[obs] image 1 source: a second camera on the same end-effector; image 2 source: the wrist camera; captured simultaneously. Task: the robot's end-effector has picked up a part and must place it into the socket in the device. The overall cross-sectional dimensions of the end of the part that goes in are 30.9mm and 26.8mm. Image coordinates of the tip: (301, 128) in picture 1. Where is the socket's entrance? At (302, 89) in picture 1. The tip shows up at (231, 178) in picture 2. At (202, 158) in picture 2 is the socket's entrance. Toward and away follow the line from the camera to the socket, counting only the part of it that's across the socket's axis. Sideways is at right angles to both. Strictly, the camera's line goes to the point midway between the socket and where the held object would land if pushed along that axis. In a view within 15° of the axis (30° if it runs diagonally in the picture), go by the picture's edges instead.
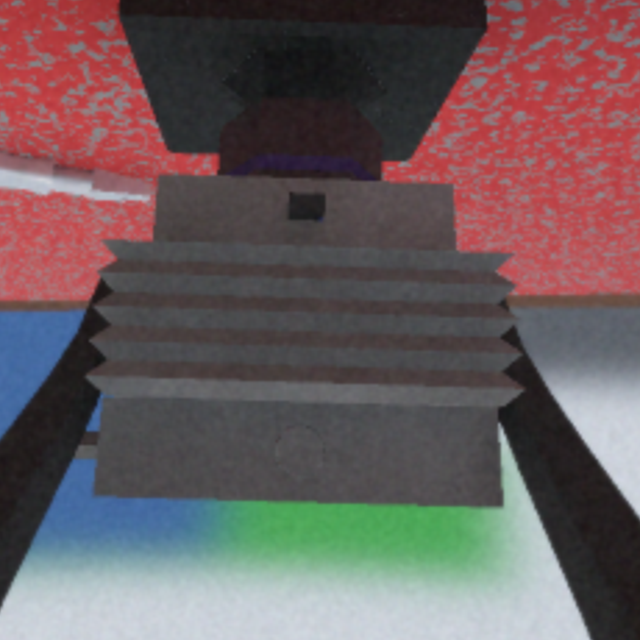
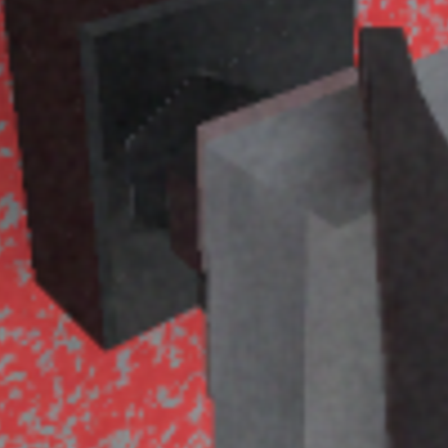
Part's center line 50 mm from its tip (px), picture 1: (295, 399)
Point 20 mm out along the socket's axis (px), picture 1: (300, 186)
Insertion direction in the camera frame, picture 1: [0.03, -0.96, 0.28]
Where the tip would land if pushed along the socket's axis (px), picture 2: (201, 158)
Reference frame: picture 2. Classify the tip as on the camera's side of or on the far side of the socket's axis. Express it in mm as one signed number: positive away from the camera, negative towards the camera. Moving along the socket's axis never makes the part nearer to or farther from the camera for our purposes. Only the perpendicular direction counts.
0
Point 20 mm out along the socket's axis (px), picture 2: (277, 208)
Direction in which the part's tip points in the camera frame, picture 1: [0.03, -0.96, 0.28]
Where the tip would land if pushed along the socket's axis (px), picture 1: (302, 89)
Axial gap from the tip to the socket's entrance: 8 mm
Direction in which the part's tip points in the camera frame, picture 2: [-0.64, -0.31, 0.70]
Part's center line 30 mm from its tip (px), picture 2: (358, 261)
